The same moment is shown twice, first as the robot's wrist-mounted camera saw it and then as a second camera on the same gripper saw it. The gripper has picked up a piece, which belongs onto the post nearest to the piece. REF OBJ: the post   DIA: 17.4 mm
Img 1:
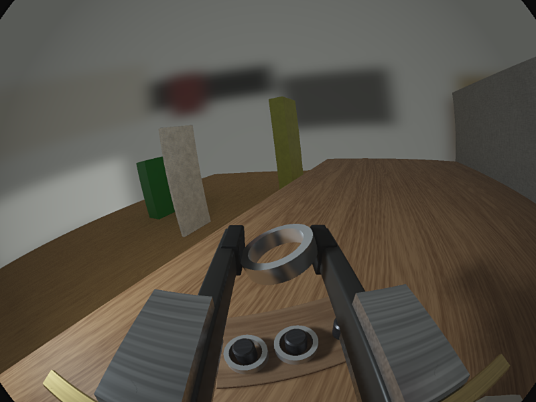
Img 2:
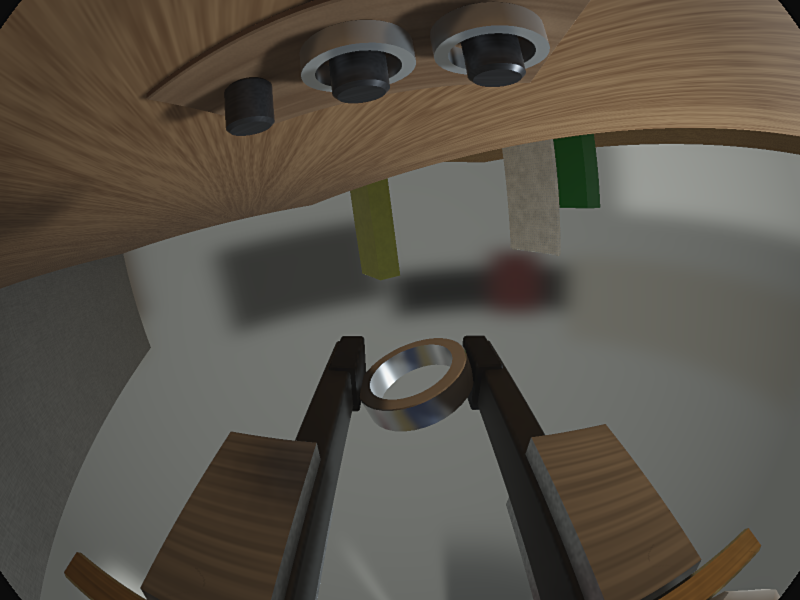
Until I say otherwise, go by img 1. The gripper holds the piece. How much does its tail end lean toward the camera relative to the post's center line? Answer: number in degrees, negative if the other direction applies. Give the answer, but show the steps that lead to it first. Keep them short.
Leading end at (281, 258)
10 mm back along its center line: (273, 241)
If it were straight, that would be at (279, 240)
The difference has a component of 0.1 px away from the camera
At about 1.09 px/mm, that's 0.1 / 1.09 = 0.1 mm
Its tail end leans asin(0.1 / 10) = 1° that way, so its leading end points toward the camera
So: -1
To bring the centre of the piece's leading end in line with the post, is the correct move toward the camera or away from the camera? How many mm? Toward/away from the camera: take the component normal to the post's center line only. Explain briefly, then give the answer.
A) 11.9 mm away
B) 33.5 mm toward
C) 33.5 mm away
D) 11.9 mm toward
Img 1: leading end at (281, 258), post at (295, 336)
Img 2: leading end at (410, 369), post at (361, 95)
Let g be the gap along the axis, d the offset away from img 1's camera, and s the offset to the right in img 1
s ≈ -3.9 mm
In img 1 it looks 35.8 mm out along the axis: 0.55 g + 0.83 d + 0.02 s = 35.8
In img 2 it looks 72.9 mm out along the axis: 0.93 g + 0.37 d + 0.02 s = 72.9
Solving: g = 83.2 mm, d = -11.9 mm
So: A
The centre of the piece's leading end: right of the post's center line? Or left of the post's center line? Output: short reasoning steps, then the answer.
Leading end at (281, 258), post at (295, 336)
Gap along the axis ≈ 83.4 mm
Pushed straight on, it lands at (291, 349)
Its miss has a component of 5.3 px left
Scale that way ≈ 1.37 px/mm
Offset = 5.3 / 1.37 = 3.9 mm
So: Left
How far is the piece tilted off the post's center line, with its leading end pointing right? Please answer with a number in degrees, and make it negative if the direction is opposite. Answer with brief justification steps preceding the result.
Leading end at (281, 258)
10 mm back along its center line: (273, 241)
If it were straight, that would be at (279, 240)
The difference has a component of 5.9 px left
At about 2.26 px/mm, that's 5.9 / 2.26 = 2.6 mm
Its tail end leans asin(2.6 / 10) = 15° that way, so its leading end points right
So: +15
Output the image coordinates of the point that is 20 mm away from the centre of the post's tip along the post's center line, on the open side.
(294, 321)
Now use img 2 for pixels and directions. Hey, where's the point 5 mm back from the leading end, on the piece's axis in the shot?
(416, 382)
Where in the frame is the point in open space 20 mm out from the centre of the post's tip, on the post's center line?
(369, 155)
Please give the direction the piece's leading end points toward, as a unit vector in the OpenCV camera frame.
[-0.38, -0.88, -0.30]
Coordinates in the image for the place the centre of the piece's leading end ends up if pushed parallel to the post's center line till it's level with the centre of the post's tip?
(371, 77)
